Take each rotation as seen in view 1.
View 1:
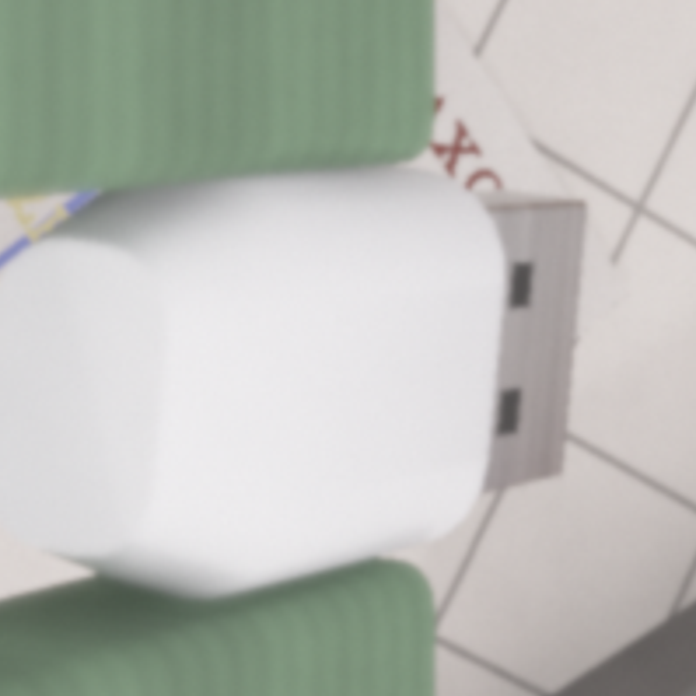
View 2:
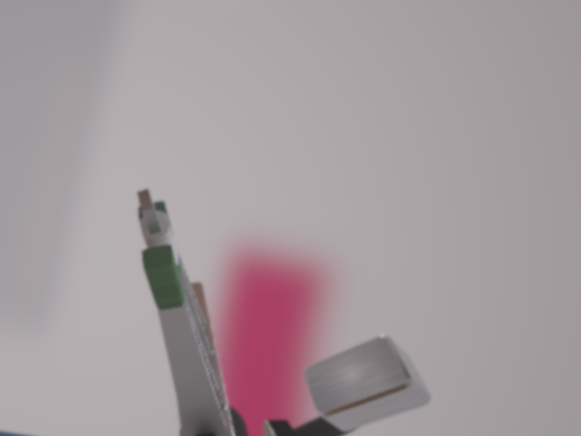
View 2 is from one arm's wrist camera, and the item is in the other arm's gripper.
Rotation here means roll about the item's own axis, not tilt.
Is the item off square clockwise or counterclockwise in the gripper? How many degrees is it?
5 degrees clockwise

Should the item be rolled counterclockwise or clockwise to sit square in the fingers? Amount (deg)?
5 degrees counterclockwise
